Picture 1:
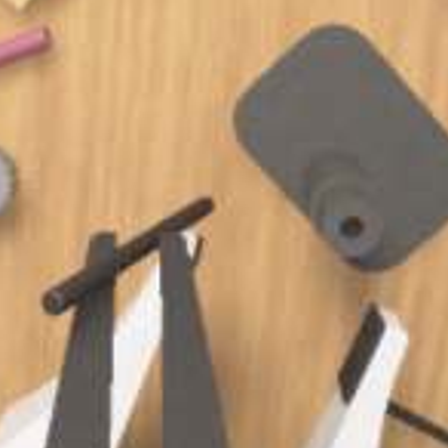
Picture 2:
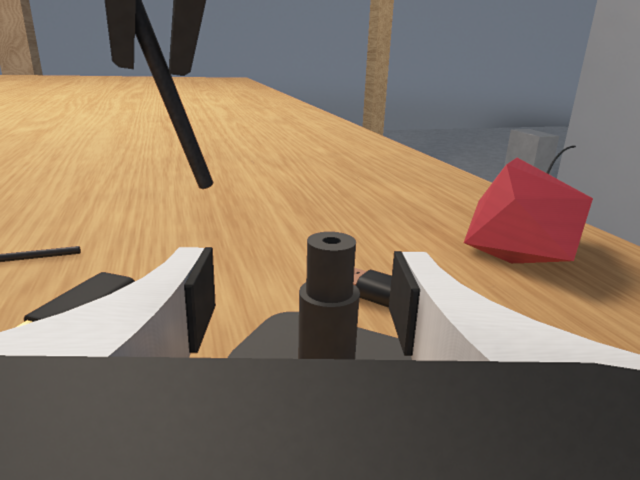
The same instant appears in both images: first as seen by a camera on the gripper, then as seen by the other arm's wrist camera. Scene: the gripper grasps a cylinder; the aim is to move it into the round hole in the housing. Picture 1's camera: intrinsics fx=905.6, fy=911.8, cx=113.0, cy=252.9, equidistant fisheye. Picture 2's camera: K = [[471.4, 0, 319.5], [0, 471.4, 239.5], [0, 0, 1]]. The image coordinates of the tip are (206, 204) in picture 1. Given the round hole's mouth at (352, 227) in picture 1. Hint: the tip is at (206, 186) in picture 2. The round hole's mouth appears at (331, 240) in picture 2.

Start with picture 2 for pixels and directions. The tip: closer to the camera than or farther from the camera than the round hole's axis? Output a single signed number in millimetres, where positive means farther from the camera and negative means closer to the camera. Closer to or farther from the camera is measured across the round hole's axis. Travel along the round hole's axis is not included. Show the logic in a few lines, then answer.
Picture 2: tip at (206, 186), round hole at (331, 240)
Picture 1: tip at (206, 204), round hole at (352, 227)
Let g be the gap along the axis, d the offset away from picture 2's camera, and s the offset to the right in picture 2
s ≈ -33.3 mm
In picture 2 it looks 12.6 mm out along the axis: 0.92 g + 0.38 d + 0.05 s = 12.6
In picture 1 it looks -15.5 mm out along the axis: 0.28 g - 0.73 d + 0.62 s = -15.5
Solving: g = 15.9 mm, d = -1.0 mm
Answer: -1.0

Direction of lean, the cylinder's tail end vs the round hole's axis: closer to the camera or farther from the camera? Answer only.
Closer

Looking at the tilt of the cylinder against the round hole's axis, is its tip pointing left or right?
Right
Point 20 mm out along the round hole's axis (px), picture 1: (362, 253)
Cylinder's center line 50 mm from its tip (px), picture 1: (95, 276)
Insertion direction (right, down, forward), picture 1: [0.15, -0.28, 0.95]
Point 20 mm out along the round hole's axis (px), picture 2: (334, 170)
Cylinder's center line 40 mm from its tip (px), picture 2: (140, 22)
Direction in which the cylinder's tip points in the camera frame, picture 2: [0.25, 0.84, 0.48]
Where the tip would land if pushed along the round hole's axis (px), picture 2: (210, 243)
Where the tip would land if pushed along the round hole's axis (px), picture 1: (210, 188)

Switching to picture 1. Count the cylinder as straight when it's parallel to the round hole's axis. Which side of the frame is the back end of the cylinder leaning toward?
Left

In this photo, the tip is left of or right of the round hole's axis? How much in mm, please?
Left, 32.5 mm

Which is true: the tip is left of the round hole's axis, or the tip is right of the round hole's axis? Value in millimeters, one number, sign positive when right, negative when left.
-32.5
